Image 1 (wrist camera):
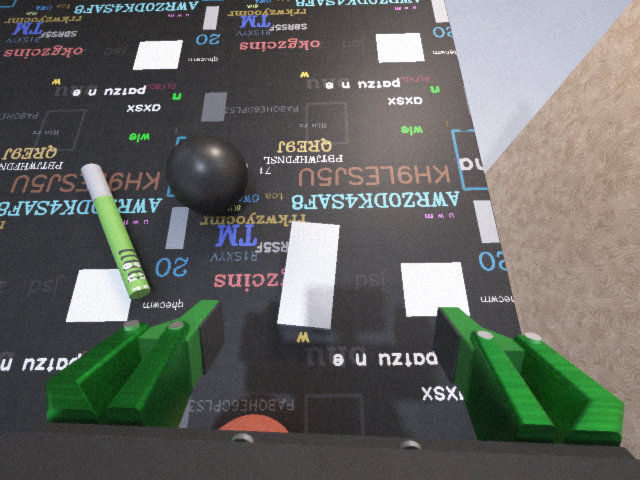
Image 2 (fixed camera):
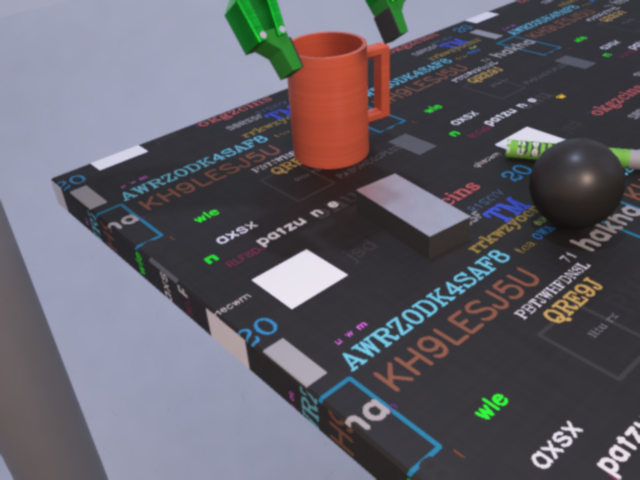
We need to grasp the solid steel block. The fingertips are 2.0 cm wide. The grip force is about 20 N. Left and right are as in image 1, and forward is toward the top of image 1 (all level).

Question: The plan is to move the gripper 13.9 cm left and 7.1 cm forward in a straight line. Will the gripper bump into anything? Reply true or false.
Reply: false
